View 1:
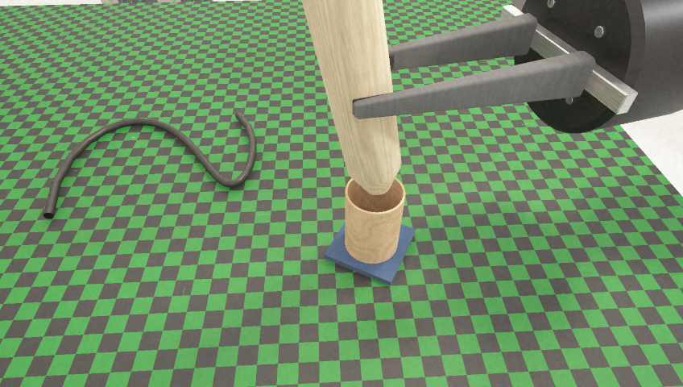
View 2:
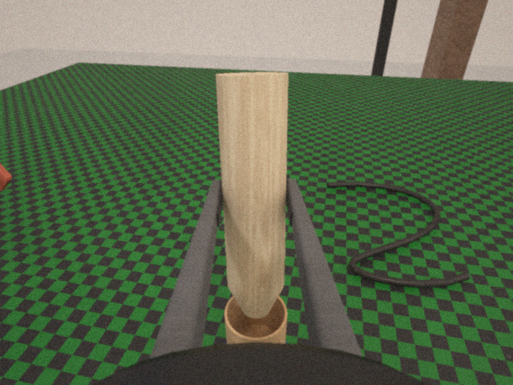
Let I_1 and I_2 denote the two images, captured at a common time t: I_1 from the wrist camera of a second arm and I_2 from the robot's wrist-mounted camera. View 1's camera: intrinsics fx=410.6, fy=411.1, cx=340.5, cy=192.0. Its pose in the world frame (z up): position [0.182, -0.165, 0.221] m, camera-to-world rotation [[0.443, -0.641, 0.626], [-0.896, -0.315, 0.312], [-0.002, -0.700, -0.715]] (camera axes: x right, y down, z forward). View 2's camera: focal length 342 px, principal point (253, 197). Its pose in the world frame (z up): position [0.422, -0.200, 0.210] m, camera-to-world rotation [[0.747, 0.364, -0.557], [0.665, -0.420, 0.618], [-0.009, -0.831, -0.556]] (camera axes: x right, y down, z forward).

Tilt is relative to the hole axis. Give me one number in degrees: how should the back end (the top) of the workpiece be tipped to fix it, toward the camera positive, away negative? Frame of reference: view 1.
-4.9°
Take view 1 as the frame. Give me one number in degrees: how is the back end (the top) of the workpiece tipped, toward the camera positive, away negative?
+4.9°
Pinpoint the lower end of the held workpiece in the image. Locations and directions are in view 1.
(377, 185)
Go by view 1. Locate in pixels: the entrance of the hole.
(375, 191)
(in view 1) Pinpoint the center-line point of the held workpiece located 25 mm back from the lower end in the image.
(371, 154)
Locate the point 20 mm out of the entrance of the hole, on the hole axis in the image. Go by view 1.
(377, 165)
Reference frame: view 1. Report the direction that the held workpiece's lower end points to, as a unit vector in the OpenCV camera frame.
[0.19, 0.64, 0.74]
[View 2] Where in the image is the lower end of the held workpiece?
(256, 309)
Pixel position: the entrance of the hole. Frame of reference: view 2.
(255, 311)
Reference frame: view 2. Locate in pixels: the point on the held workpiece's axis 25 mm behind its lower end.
(255, 270)
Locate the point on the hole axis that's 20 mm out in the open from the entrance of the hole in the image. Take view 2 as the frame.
(255, 287)
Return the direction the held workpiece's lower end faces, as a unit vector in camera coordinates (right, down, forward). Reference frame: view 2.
[0.02, 0.93, 0.38]
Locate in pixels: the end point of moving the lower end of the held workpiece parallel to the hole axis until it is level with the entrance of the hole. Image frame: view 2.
(256, 314)
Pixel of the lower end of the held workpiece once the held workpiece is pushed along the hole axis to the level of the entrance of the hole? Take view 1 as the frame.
(377, 190)
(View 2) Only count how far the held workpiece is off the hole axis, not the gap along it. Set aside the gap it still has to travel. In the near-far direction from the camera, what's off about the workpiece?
It's too near the camera.
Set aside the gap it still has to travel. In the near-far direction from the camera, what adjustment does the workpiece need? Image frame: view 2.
Move it farther from the camera.
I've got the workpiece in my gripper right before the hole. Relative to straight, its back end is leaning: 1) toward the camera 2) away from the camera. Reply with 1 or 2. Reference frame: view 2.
2
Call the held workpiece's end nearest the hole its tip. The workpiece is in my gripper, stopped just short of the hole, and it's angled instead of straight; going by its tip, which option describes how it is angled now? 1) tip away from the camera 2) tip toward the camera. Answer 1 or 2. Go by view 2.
2
